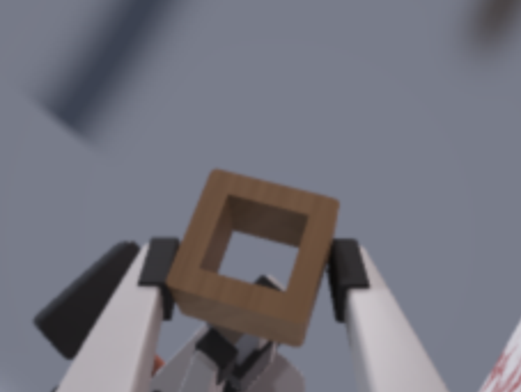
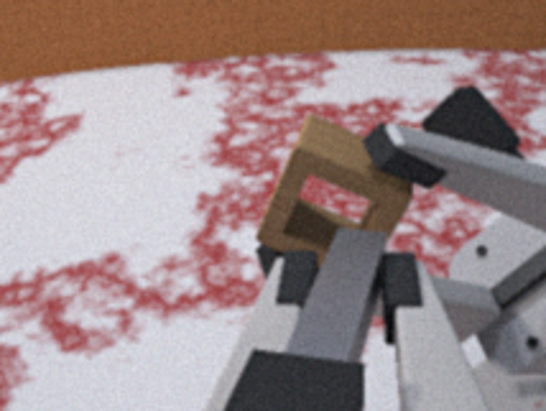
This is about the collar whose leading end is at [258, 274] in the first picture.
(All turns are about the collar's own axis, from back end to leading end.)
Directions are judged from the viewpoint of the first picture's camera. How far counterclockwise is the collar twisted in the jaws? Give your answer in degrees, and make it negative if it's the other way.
-17
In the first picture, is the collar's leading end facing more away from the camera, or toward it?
away
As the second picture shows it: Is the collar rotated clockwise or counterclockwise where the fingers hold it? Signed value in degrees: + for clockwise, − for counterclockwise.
-17
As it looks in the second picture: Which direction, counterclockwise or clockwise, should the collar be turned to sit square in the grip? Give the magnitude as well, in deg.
clockwise, 17°
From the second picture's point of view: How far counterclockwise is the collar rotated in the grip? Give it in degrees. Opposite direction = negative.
17
